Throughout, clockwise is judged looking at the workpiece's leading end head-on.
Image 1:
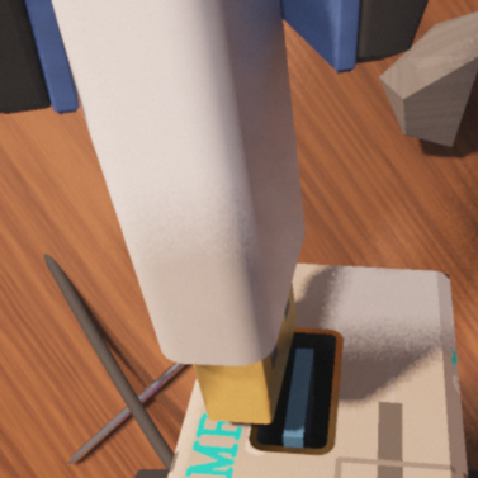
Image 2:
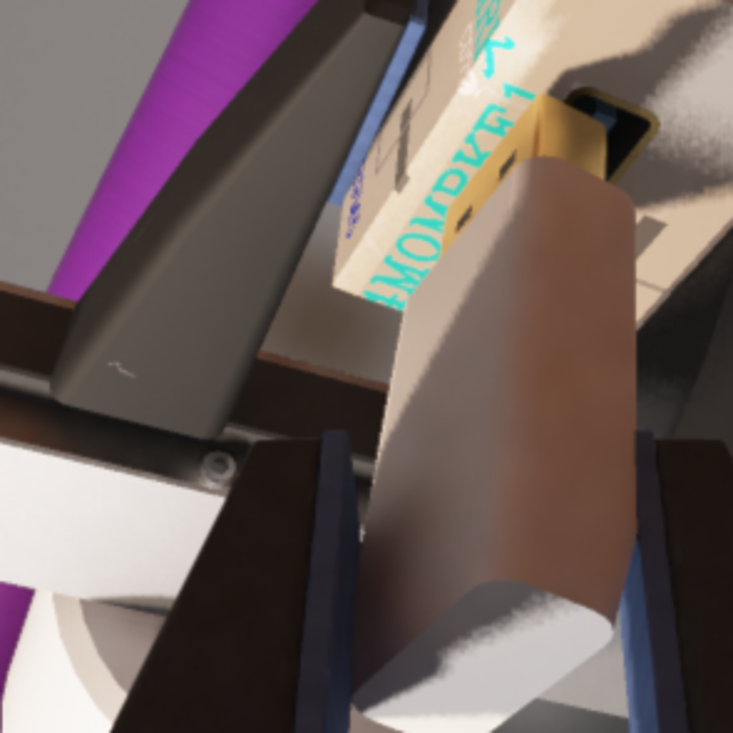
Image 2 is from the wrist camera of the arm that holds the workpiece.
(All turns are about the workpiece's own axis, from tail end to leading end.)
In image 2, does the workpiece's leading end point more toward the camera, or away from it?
Away
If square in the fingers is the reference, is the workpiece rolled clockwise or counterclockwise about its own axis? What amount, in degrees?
Counterclockwise, 30°
